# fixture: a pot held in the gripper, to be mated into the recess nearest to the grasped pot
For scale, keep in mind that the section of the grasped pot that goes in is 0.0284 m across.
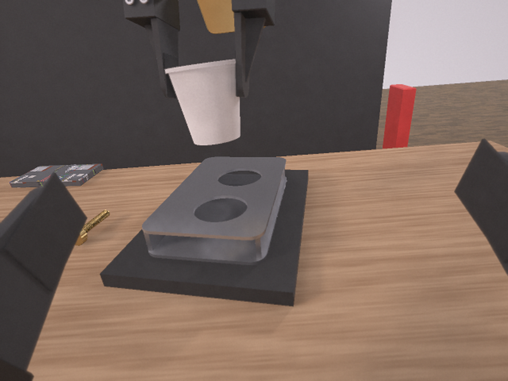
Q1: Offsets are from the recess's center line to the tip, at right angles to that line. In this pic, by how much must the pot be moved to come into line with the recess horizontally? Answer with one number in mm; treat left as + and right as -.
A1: +3.4 mm
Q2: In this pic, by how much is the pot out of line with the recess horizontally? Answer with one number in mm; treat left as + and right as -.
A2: -3.4 mm
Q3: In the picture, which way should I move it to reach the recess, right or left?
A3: left
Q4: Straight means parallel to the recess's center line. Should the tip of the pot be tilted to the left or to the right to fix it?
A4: The tip should be tilted to the left.
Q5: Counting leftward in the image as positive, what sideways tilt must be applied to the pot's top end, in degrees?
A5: -3°
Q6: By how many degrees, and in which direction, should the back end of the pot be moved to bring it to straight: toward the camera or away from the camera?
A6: 4°, toward the camera
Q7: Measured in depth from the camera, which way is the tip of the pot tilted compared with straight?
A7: Toward the camera
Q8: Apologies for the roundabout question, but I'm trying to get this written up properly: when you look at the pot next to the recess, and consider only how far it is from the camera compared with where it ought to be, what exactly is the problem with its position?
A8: It's too far from the camera
